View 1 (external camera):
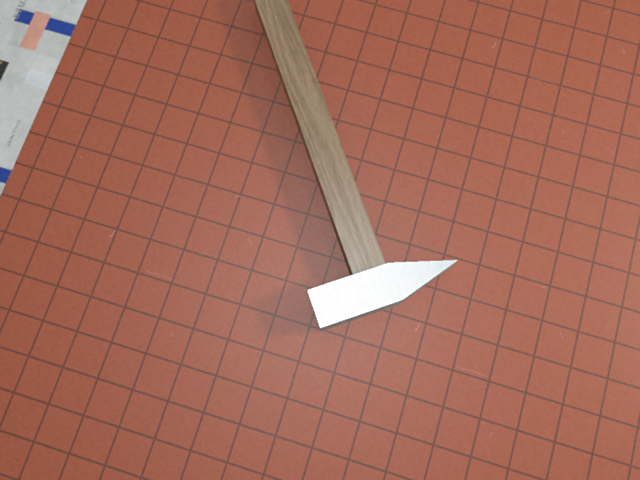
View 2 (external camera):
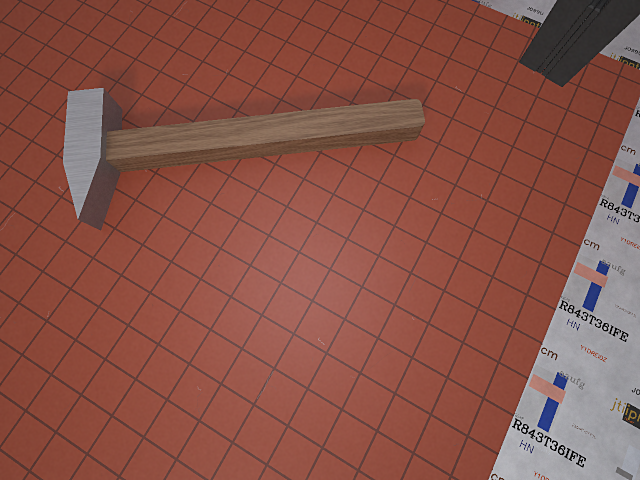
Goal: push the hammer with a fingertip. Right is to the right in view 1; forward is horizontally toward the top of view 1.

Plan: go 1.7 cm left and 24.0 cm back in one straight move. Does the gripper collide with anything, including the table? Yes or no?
No
